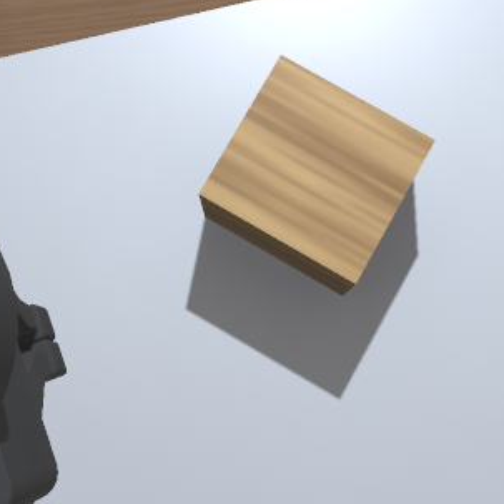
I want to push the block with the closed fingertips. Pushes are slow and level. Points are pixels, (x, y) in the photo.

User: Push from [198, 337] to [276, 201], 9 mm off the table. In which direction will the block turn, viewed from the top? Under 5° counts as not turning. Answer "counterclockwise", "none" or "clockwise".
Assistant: clockwise

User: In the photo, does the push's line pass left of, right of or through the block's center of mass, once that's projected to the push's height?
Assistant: Left of it

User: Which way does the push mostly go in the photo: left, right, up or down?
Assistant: up
